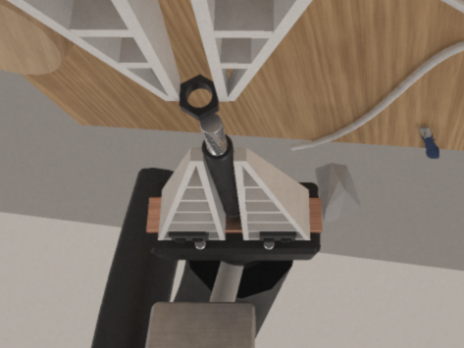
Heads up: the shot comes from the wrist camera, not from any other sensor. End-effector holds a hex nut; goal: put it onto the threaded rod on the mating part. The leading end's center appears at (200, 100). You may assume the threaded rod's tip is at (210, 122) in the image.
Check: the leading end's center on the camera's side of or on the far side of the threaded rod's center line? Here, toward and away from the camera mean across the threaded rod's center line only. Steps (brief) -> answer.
Leading end at (200, 100), threaded rod at (210, 122)
Gap along the axis ≈ 0.7 mm
Pushed straight on, it lands at (201, 101)
Its miss has a component of 23.0 px away from the camera
Scale that way ≈ 3.57 px/mm
Offset = 23.0 / 3.57 = 6.4 mm
Answer: Far side
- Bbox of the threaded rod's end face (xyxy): [199, 112, 222, 133]
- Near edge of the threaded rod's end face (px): (213, 133)
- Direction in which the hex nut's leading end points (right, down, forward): [-0.05, 0.27, 0.96]
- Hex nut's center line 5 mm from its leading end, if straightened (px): (198, 92)
